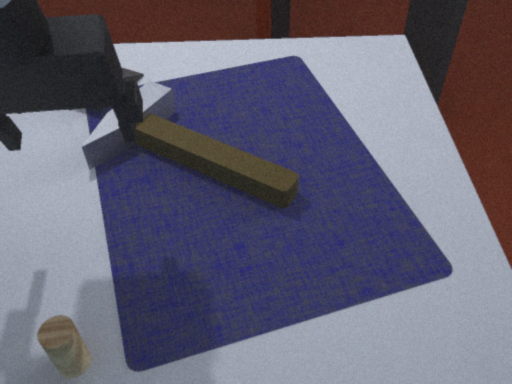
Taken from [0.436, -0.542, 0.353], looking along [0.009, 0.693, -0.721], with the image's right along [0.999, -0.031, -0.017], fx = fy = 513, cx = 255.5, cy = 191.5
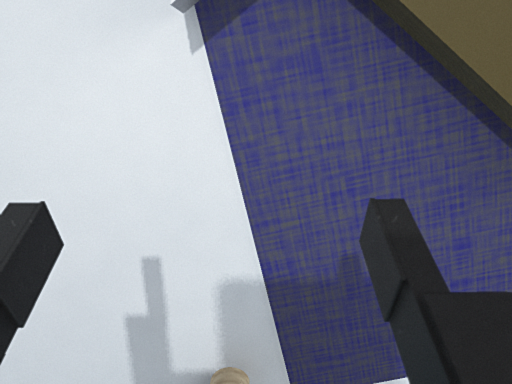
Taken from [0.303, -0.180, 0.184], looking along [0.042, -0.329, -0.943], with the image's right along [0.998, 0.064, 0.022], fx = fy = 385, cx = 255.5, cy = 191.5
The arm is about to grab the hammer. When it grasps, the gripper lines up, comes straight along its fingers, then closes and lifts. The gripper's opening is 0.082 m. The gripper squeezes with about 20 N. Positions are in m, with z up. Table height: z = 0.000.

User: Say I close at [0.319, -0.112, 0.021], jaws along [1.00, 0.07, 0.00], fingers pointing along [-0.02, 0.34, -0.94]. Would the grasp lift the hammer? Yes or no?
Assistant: No
